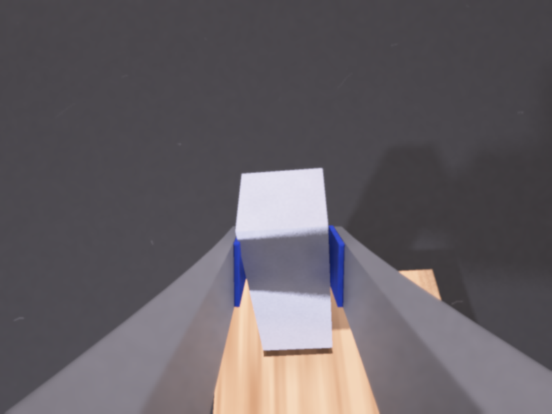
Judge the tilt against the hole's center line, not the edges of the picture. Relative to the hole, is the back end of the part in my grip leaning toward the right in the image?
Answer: No
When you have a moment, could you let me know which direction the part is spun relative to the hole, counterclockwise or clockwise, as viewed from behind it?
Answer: Clockwise
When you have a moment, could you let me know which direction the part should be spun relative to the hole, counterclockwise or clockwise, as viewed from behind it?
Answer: Counterclockwise
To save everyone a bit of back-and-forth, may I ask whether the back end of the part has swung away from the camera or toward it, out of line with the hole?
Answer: Away
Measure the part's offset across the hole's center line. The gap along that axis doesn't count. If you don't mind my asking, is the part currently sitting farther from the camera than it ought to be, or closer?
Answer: closer
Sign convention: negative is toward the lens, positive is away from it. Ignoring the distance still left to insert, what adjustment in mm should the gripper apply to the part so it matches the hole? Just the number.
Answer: 3.5
